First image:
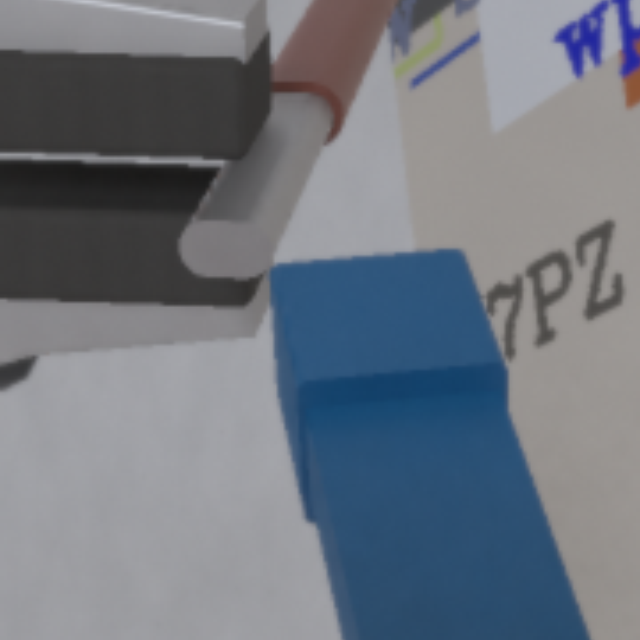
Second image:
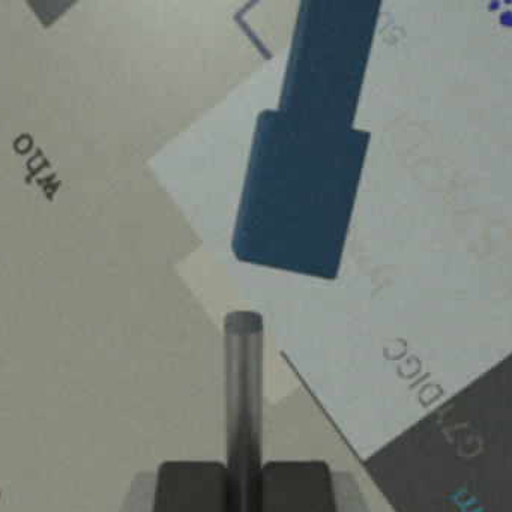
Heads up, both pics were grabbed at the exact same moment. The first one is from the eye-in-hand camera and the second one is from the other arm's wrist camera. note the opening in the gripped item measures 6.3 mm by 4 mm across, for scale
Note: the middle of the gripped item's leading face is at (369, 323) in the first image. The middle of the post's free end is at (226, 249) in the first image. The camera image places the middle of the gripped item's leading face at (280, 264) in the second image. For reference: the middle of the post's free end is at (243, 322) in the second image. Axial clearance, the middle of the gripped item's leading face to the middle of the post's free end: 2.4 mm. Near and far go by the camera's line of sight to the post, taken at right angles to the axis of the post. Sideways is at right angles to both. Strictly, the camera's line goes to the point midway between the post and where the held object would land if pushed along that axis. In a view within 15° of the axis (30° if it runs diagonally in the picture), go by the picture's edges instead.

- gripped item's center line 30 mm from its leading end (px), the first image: (455, 619)
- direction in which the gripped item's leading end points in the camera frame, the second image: [-0.21, 0.94, 0.26]
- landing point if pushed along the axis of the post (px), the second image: (280, 287)
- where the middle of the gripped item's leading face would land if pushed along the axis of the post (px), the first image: (373, 312)
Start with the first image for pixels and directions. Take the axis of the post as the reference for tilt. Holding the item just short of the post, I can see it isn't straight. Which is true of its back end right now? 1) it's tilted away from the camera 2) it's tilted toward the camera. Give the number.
1
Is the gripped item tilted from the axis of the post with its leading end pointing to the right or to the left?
left
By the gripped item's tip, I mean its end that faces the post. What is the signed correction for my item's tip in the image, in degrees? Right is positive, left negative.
17°
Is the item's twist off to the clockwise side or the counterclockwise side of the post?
counterclockwise
